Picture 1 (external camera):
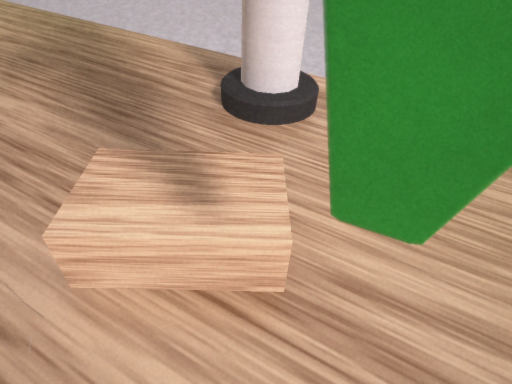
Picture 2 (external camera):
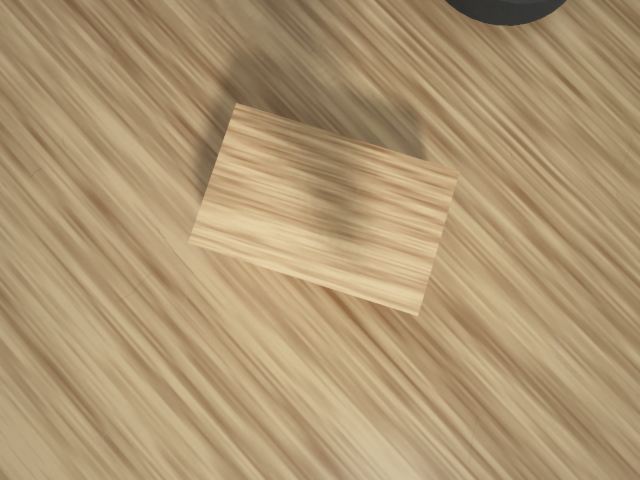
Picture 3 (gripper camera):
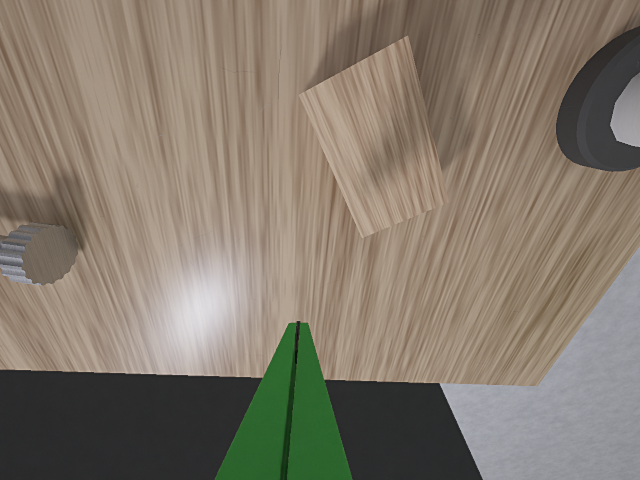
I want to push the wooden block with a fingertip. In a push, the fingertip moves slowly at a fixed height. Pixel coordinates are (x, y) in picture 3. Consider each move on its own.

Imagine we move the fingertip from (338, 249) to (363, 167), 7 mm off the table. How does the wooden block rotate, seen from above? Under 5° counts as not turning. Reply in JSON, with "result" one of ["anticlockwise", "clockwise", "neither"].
{"result": "anticlockwise"}

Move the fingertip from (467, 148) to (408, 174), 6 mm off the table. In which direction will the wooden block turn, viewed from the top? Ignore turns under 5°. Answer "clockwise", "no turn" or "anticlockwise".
clockwise

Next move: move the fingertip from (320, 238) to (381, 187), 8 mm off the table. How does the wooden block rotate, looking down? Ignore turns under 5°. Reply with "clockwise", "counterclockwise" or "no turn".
counterclockwise

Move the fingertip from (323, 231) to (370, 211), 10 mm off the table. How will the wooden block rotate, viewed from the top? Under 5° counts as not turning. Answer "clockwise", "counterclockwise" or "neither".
counterclockwise

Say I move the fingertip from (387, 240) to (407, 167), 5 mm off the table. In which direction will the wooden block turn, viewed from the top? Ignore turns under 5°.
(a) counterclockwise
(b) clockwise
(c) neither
a

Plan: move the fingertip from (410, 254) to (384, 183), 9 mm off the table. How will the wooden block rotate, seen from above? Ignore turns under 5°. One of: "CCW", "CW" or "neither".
neither
